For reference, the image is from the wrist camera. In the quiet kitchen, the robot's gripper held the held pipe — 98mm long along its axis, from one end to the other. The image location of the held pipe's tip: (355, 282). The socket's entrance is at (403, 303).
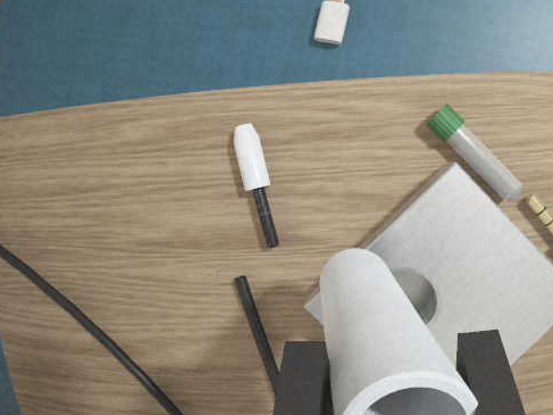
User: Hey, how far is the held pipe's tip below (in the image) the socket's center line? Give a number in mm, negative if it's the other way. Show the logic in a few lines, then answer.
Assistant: Tip at (355, 282), socket at (403, 303)
Gap along the axis ≈ 35.4 mm
Pushed straight in, it lands at (359, 263)
Its miss has a component of 41.2 px toward the top of the picture
Scale that way ≈ 2.13 px/mm
Offset = 41.2 / 2.13 = 19.3 mm
Answer: -19.3
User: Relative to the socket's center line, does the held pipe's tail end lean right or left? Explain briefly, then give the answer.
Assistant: Tip at (355, 282)
50 mm back along its center line: (374, 335)
If it were straight, that would be at (345, 328)
The difference has a component of 28.0 px right
At about 3.71 px/mm, that's 28.0 / 3.71 = 7.5 mm
Its tail end leans asin(7.5 / 50) = 9° that way, so its tip points left
Answer: Right
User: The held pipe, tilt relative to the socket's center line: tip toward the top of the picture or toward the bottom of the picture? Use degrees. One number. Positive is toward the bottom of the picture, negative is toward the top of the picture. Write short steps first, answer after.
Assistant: Tip at (355, 282)
50 mm back along its center line: (374, 335)
If it were straight, that would be at (345, 328)
The difference has a component of 7.5 px toward the bottom of the picture
At about 3.41 px/mm, that's 7.5 / 3.41 = 2.2 mm
Its tail end leans asin(2.2 / 50) = 3° that way, so its tip points toward the top of the picture
Answer: -3
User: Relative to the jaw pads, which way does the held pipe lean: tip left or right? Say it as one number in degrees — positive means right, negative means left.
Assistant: -9
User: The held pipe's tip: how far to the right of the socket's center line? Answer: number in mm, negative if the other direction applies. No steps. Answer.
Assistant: -19.5
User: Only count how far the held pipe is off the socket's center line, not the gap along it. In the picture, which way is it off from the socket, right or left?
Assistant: left
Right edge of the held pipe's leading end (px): (390, 281)
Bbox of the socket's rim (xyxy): [369, 271, 437, 335]
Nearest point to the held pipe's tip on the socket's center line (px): (408, 330)
